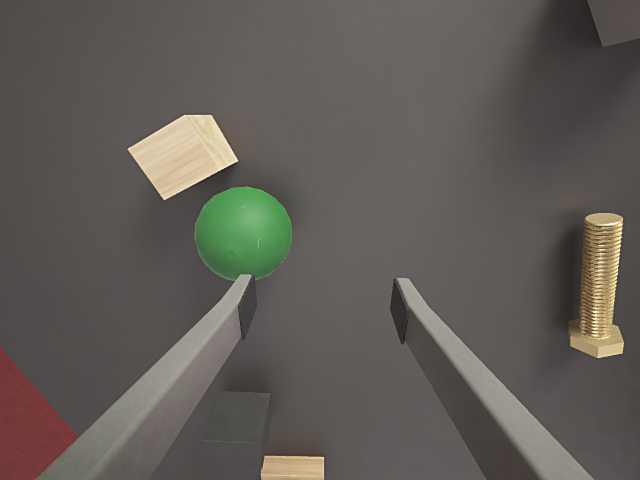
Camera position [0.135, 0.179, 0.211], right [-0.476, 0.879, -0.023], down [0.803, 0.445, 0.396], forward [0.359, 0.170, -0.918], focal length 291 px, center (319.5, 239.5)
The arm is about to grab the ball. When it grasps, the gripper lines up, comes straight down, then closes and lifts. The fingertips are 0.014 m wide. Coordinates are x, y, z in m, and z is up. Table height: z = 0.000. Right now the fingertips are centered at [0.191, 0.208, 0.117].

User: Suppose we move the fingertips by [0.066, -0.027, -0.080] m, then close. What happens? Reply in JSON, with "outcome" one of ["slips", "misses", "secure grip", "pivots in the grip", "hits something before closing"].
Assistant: {"outcome": "slips"}

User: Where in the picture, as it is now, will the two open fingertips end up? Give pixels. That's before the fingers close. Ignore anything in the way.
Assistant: [209, 280] and [283, 282]

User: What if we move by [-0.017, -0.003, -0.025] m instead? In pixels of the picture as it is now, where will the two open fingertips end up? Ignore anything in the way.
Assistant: [277, 228] and [395, 230]

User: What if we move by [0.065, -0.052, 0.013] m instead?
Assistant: [61, 376] and [193, 380]

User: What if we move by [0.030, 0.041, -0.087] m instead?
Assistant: [319, 277] and [391, 279]

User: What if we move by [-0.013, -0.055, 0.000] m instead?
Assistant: [123, 193] and [277, 196]

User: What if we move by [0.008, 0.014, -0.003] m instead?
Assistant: [281, 316] and [408, 319]

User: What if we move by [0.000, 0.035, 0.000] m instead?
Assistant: [334, 326] and [463, 329]

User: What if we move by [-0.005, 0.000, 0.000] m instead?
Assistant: [261, 280] and [399, 283]
